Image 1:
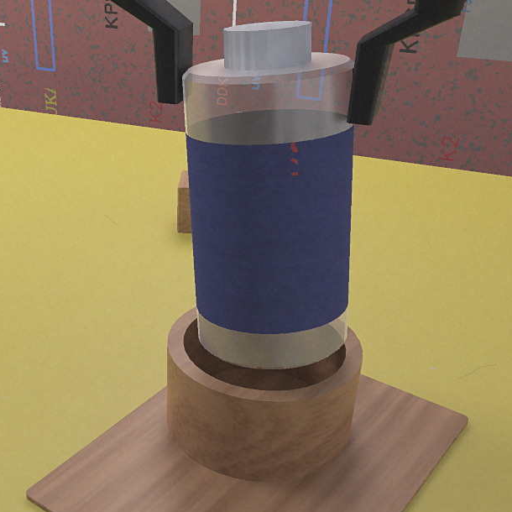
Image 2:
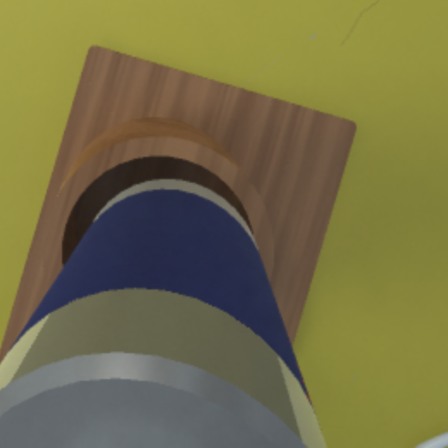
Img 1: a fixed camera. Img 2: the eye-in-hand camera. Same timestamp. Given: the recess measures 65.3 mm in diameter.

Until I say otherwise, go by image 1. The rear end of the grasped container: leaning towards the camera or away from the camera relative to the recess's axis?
away

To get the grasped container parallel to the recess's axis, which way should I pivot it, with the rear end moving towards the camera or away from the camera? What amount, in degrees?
towards, 5°

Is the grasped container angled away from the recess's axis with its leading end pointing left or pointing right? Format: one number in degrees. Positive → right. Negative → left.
5

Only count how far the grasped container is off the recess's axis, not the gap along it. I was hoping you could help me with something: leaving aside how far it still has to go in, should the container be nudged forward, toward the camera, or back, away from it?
back

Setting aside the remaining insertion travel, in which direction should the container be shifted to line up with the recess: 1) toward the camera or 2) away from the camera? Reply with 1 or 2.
2
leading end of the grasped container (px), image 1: (271, 335)
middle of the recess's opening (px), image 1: (263, 342)
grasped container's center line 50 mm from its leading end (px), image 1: (269, 215)
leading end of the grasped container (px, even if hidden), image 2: (170, 268)
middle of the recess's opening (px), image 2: (158, 252)
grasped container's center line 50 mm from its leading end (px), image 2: (159, 356)
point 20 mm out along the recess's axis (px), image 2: (161, 281)
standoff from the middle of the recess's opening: 5.7 mm
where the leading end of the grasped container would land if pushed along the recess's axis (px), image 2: (169, 260)
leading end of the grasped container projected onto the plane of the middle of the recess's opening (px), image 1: (270, 347)

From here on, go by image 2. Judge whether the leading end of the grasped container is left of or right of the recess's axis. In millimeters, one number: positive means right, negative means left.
3.2

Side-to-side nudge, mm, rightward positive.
-3.2 mm

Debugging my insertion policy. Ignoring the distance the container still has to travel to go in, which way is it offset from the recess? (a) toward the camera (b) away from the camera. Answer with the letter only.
b
